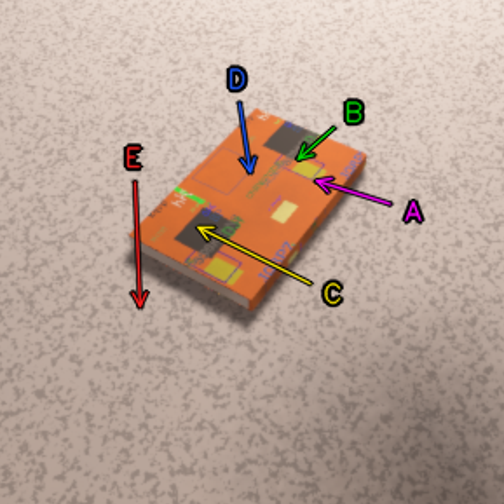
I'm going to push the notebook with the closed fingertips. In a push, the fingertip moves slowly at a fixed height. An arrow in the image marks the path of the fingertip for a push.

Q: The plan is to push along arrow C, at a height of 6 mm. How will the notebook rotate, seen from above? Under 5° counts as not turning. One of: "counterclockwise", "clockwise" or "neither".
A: clockwise
